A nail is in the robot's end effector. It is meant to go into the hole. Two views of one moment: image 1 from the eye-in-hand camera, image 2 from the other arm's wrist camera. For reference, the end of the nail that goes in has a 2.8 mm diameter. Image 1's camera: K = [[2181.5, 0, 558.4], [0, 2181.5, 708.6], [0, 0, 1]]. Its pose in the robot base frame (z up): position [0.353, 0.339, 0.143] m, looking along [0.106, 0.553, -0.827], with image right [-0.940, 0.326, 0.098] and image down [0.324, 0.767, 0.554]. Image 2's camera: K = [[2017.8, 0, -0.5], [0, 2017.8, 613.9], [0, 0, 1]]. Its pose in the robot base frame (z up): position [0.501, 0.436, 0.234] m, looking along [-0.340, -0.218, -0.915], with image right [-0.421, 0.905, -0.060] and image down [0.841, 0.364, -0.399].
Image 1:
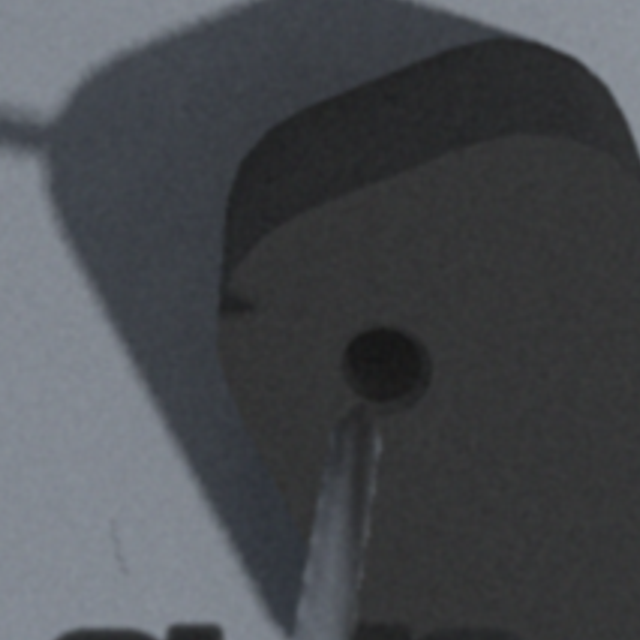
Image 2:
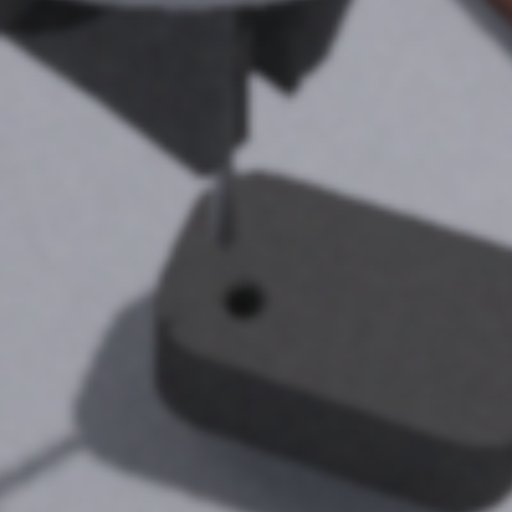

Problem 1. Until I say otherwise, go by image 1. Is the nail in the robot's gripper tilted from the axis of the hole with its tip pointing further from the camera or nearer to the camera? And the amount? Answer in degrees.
Nearer, 1 degree

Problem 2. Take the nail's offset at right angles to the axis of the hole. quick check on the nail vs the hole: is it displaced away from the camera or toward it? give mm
toward the camera, 2 mm

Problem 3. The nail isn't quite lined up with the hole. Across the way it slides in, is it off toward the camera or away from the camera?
toward

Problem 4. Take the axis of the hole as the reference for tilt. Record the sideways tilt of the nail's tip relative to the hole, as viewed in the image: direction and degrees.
Right, 6°

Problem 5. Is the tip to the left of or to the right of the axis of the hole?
Left

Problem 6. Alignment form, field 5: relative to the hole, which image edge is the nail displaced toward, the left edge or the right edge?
Left edge
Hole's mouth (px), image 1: (381, 369)
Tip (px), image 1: (361, 406)
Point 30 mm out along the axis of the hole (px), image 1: (399, 622)
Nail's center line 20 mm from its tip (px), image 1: (331, 588)
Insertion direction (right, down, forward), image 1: [-0.10, -0.55, 0.83]
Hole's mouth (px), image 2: (243, 299)
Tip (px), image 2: (225, 251)
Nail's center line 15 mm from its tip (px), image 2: (223, 186)
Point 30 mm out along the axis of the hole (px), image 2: (257, 152)
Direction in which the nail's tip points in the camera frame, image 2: [0.12, 0.32, 0.94]
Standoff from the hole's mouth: 10 mm
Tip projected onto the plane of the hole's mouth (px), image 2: (221, 296)
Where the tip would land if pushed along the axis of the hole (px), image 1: (357, 335)
